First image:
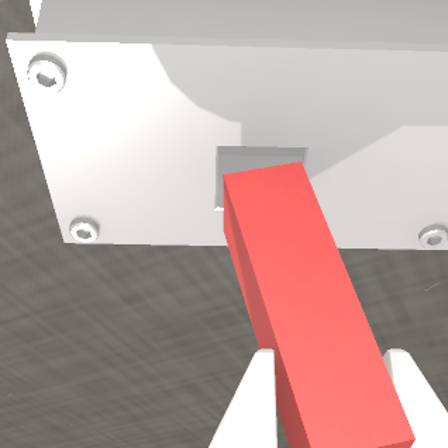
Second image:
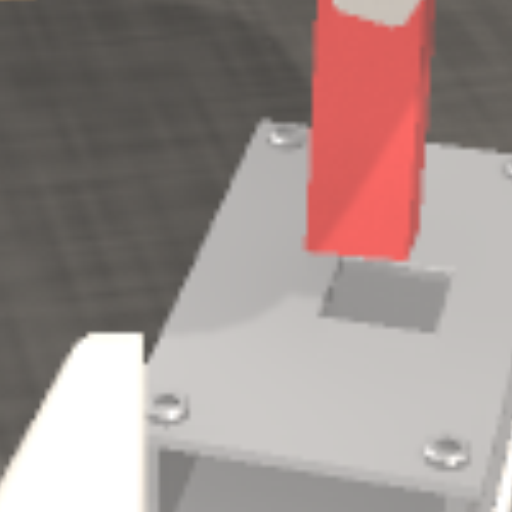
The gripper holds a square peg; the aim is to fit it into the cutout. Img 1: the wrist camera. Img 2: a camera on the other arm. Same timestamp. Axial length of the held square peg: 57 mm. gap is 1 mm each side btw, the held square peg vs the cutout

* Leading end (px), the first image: (260, 197)
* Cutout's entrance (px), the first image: (259, 180)
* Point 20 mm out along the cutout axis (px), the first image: (261, 259)
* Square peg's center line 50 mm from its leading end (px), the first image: (342, 427)
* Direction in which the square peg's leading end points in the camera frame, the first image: [-0.22, -0.85, 0.48]
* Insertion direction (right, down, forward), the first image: [0.00, -0.89, 0.46]
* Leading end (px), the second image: (363, 240)
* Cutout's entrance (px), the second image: (387, 292)
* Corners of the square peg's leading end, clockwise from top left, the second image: (321, 220), (419, 229), (406, 261), (305, 251)
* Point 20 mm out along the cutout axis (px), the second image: (396, 175)
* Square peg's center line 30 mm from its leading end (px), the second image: (375, 37)
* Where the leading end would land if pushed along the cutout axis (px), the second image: (359, 289)
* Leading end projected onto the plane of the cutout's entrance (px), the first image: (259, 165)
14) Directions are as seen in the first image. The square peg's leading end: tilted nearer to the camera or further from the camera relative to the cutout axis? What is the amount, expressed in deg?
Further, 1°
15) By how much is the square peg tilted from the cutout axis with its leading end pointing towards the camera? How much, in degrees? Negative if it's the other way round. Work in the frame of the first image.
-1
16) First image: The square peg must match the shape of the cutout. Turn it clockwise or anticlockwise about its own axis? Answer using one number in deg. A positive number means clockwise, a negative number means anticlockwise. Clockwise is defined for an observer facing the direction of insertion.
+2
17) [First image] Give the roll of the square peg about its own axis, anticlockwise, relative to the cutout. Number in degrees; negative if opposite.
+2
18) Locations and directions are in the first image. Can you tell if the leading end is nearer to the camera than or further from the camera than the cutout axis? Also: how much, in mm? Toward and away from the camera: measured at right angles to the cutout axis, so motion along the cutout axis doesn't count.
Nearer, 4.1 mm
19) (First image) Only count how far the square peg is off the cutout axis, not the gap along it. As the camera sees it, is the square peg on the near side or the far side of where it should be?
the near side
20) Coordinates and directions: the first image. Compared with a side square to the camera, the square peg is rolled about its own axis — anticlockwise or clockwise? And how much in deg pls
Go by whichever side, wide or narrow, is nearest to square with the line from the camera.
Clockwise, 16°
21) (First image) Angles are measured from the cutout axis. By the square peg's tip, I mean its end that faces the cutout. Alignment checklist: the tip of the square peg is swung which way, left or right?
left
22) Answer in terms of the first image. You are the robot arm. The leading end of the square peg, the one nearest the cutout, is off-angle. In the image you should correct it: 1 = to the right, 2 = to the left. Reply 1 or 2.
1
